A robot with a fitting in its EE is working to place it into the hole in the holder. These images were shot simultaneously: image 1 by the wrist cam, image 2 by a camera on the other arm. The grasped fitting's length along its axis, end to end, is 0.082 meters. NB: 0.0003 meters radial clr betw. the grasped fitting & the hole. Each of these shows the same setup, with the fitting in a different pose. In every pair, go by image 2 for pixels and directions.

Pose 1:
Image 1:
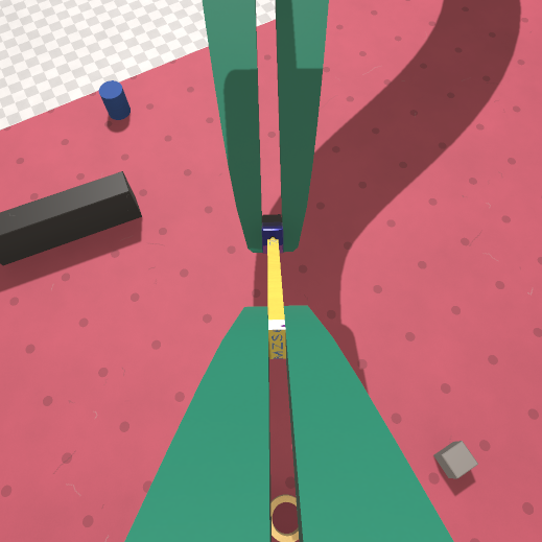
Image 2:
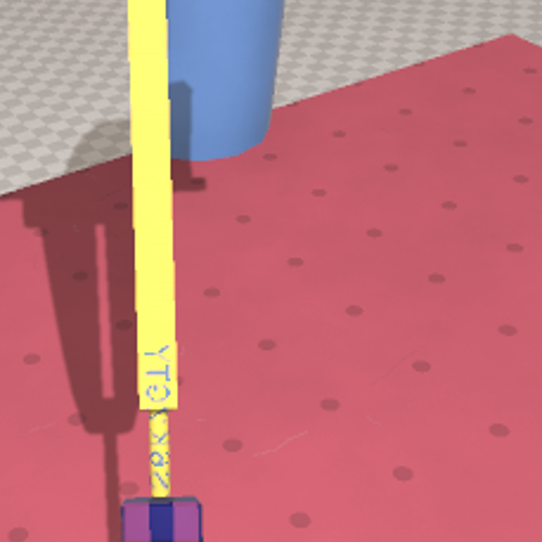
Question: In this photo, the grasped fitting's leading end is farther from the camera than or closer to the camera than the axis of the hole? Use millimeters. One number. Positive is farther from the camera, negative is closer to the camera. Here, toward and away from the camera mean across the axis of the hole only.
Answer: 0
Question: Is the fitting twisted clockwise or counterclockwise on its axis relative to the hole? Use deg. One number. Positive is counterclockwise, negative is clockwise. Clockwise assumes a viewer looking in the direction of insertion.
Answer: 0
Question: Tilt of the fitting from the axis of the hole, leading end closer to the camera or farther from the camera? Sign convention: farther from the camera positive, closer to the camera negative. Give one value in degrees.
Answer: 0
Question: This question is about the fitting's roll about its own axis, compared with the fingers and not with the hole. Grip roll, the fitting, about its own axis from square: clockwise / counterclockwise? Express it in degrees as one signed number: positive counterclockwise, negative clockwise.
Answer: 0
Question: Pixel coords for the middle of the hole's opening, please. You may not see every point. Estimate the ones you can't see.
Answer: (160, 499)
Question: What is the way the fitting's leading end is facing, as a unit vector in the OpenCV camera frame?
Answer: [0.03, 1.00, -0.02]

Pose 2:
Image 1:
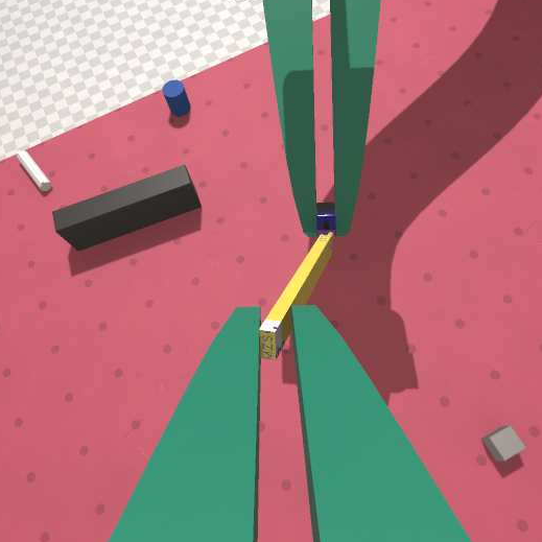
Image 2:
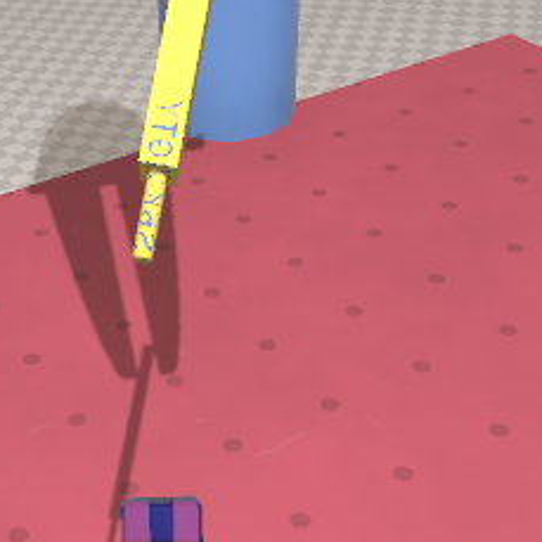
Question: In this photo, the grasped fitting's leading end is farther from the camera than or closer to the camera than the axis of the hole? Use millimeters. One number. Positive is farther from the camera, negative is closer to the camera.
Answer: -4
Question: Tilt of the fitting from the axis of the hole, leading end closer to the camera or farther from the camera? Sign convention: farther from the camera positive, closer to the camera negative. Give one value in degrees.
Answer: -1
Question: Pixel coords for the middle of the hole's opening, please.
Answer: (160, 499)
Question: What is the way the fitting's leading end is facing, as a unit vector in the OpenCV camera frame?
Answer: [-0.19, 0.98, -0.03]

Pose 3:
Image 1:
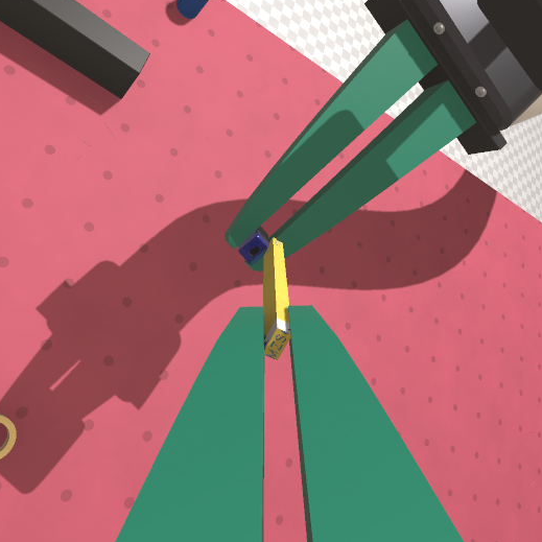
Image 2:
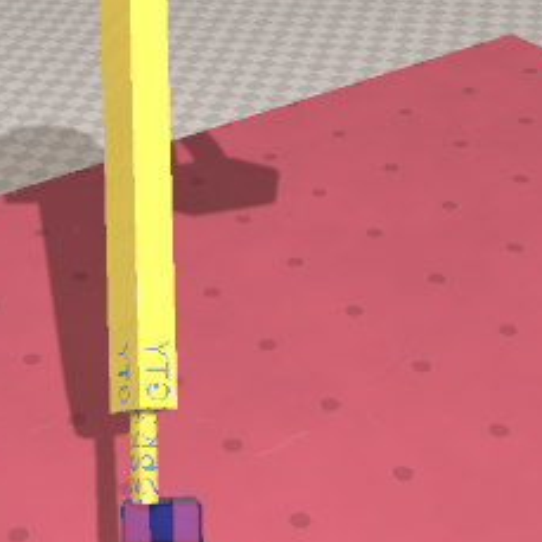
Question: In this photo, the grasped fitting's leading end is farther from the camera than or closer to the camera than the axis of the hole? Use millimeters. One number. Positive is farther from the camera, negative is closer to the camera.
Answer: -8
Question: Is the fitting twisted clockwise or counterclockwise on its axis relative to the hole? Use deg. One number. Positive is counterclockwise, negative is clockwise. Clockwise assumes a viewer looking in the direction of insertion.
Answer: 24
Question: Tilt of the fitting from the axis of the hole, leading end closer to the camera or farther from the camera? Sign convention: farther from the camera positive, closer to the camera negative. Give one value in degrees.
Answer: -2
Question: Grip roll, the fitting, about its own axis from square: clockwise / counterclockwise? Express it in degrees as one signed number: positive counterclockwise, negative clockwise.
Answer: -28
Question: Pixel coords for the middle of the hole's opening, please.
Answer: (160, 499)
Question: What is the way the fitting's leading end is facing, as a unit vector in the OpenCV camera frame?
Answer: [0.02, 1.00, -0.06]

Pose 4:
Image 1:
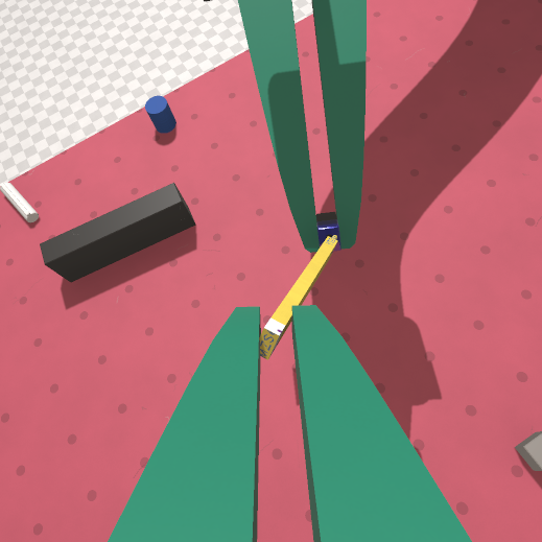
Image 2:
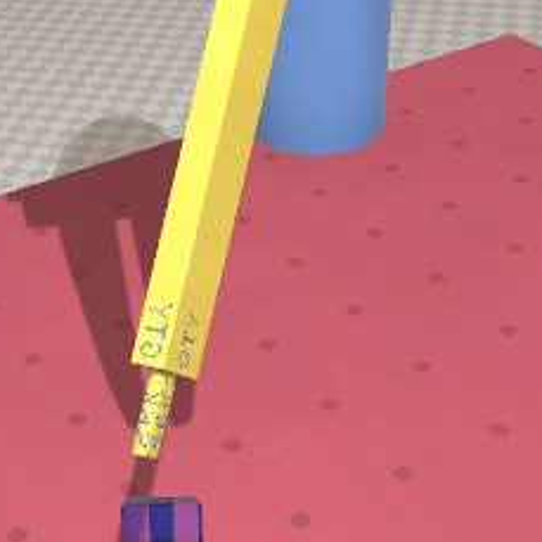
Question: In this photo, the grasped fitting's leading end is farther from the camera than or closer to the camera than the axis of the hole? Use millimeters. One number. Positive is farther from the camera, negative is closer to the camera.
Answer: -2
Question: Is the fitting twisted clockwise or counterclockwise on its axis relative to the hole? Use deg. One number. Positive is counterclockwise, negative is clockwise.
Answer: -29
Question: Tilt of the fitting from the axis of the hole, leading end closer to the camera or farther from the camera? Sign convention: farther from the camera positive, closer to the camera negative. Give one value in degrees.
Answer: 1
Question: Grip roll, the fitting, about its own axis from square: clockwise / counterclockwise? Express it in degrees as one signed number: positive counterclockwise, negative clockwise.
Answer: -22
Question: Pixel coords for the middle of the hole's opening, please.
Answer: (160, 499)
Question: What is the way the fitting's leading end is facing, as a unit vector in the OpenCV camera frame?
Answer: [-0.23, 0.97, 0.00]

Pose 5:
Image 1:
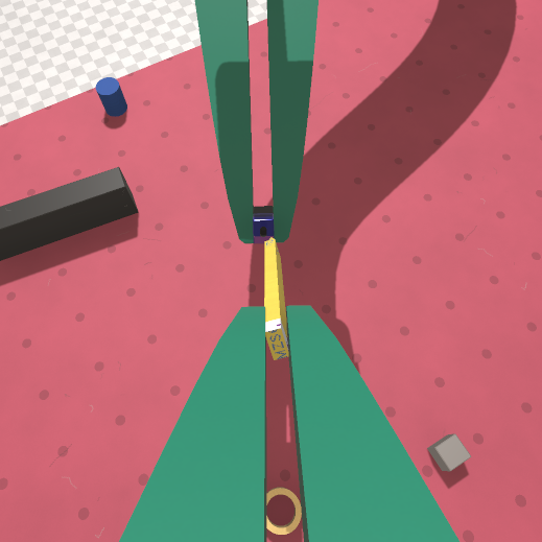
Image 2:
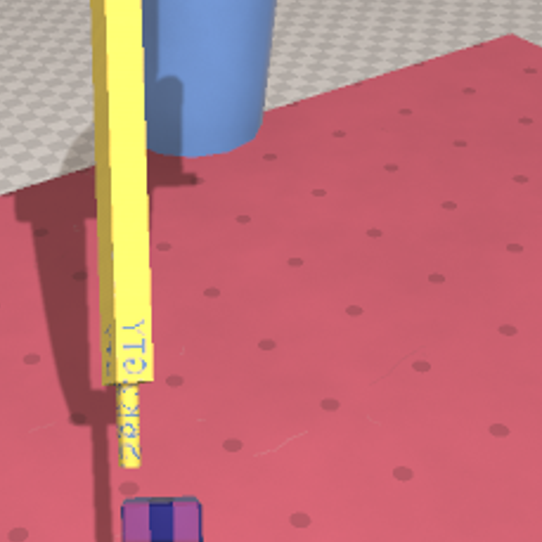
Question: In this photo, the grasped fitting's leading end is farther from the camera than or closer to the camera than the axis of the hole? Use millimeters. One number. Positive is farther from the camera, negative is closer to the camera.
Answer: 3
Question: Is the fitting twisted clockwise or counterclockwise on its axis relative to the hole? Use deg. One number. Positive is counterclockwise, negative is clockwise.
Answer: 15
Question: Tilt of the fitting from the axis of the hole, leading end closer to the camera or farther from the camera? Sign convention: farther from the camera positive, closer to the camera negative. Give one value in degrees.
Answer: 0
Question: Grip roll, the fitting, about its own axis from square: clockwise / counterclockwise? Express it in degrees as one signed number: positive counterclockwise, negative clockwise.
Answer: 15
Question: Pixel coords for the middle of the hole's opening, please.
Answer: (160, 499)
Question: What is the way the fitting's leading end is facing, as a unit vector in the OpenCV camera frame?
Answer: [0.03, 1.00, -0.02]

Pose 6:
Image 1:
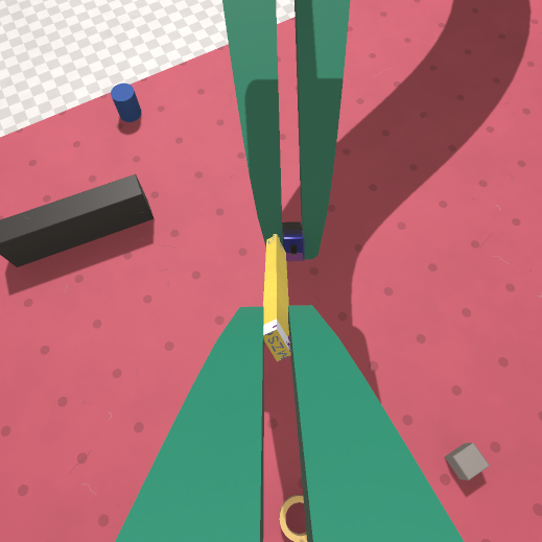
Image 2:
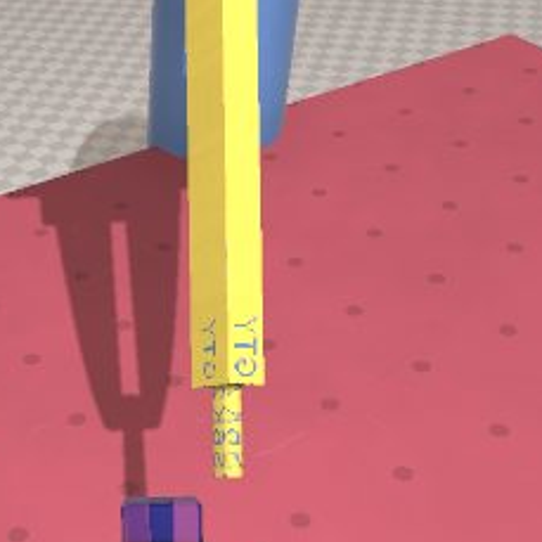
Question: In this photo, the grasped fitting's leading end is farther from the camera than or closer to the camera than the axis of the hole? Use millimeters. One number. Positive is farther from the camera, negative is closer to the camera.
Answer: -6
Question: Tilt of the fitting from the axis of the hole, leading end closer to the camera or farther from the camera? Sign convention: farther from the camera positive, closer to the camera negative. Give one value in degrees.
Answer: -1
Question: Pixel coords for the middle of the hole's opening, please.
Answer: (160, 499)
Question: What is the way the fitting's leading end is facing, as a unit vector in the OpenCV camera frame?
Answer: [0.01, 1.00, -0.04]
